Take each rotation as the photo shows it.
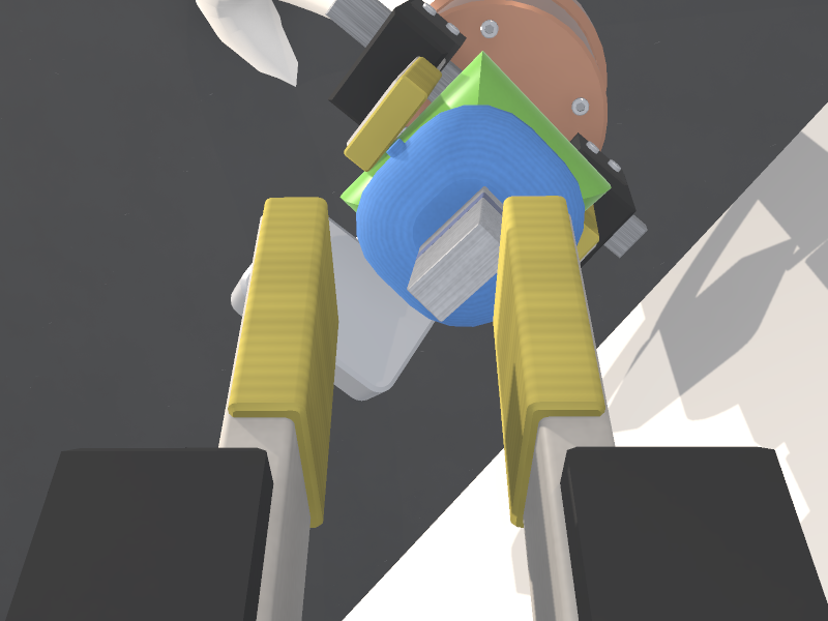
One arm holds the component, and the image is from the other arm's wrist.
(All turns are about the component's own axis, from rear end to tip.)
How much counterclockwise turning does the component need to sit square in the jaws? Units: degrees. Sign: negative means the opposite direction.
6
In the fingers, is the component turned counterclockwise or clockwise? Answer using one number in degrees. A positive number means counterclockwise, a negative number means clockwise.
-6
